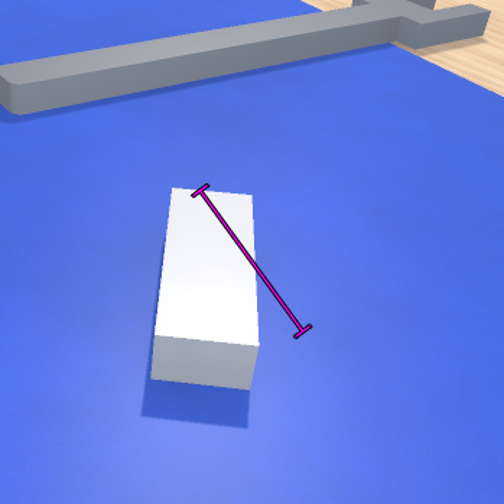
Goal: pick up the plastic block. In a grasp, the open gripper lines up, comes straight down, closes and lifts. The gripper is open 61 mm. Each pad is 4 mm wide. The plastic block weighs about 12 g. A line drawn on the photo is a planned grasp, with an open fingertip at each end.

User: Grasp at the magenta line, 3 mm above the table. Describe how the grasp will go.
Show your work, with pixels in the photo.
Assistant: Open fingertips: [200, 190] and [302, 331]
Way in: clear.
The fingers overlap it by 9 mm from their tips.
They meet a corner or a slope.
That's too steep for friction to hold.
Answer: It slips out as the fingers close.
